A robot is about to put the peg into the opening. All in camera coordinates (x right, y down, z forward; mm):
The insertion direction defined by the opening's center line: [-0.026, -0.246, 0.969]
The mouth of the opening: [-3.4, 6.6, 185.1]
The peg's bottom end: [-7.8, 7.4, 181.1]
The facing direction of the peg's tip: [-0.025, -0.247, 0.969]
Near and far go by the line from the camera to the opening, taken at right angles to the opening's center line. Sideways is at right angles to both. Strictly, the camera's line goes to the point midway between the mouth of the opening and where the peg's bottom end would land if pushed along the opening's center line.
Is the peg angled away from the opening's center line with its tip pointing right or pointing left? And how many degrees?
0°
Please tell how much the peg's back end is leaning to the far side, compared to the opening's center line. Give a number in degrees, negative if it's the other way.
0
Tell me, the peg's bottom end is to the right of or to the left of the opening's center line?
left
